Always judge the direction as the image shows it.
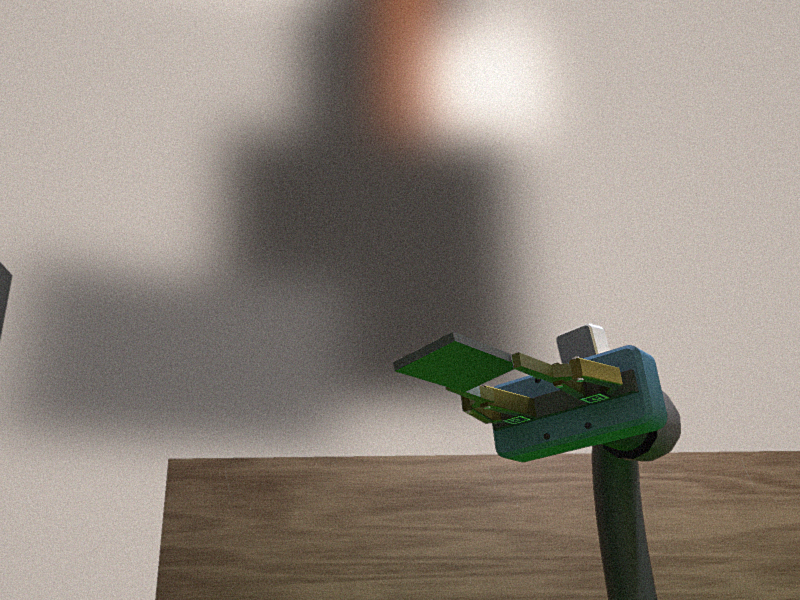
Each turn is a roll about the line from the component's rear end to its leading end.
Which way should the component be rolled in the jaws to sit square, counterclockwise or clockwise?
Clockwise
